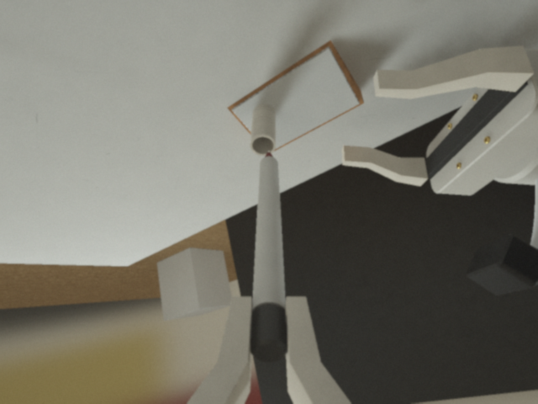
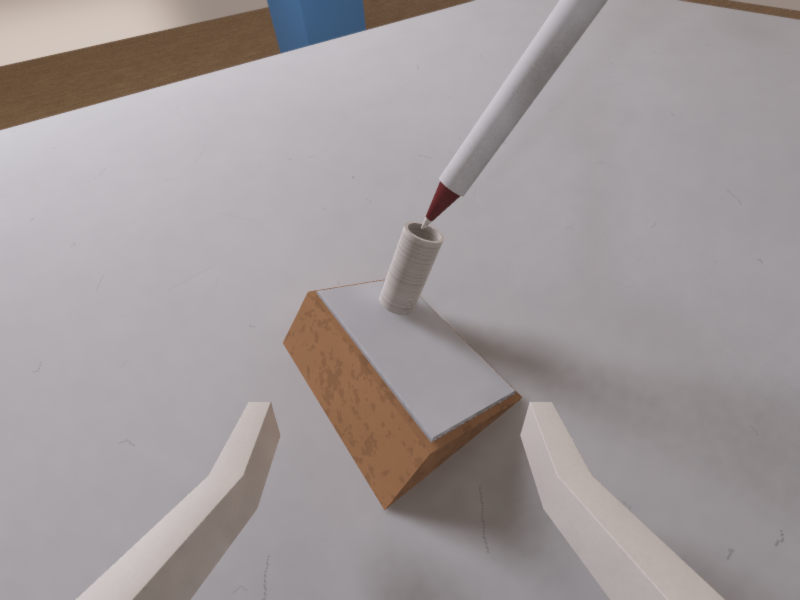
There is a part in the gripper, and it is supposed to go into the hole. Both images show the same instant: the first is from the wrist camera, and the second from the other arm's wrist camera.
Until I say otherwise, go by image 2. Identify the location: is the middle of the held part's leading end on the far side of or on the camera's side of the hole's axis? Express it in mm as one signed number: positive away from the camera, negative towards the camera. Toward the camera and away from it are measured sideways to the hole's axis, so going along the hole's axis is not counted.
-4.7
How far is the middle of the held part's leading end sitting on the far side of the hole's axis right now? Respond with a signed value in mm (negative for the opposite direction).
-4.7
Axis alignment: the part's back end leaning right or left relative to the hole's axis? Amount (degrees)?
14° right
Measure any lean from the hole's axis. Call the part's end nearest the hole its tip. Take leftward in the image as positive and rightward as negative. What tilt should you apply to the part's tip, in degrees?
-14°
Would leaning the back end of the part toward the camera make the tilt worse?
No
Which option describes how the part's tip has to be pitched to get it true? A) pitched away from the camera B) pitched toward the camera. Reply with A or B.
A
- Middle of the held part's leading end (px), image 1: (269, 151)
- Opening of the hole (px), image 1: (262, 145)
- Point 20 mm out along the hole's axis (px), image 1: (262, 165)
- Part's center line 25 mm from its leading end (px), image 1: (269, 168)
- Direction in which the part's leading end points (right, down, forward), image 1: [0.00, -0.55, 0.84]
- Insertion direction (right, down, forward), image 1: [0.01, -0.74, 0.68]
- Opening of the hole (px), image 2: (424, 231)
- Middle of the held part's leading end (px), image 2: (422, 228)
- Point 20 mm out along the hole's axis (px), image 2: (441, 187)
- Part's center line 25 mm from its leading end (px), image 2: (459, 176)
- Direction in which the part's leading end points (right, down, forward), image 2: [-0.53, 0.70, 0.48]
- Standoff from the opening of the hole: 2.9 mm
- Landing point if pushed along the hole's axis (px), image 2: (419, 234)
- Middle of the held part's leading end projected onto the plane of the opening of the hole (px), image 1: (269, 148)
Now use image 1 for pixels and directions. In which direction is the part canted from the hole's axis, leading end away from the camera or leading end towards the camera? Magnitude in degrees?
14° away
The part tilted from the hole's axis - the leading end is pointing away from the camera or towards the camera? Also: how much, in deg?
14° away
